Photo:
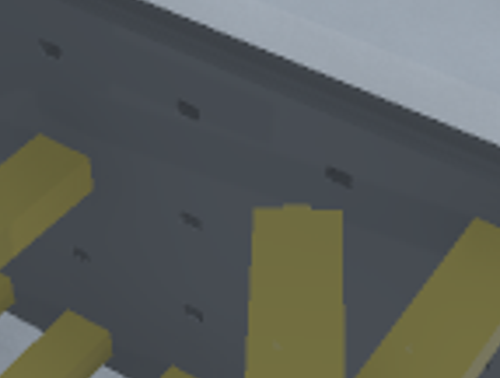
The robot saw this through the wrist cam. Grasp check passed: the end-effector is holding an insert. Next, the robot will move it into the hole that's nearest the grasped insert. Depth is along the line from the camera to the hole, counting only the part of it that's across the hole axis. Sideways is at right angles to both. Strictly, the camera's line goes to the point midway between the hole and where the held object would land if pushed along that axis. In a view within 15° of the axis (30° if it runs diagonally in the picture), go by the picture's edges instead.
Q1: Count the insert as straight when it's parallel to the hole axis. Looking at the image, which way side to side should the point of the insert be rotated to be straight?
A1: Right

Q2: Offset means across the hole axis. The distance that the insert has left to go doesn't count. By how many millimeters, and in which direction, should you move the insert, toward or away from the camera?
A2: 7 mm away from the camera

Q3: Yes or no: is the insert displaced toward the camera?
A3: Yes

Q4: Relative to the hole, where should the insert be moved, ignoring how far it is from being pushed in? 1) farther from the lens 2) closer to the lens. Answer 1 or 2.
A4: 1

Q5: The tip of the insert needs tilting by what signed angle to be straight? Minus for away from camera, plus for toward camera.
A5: +22°
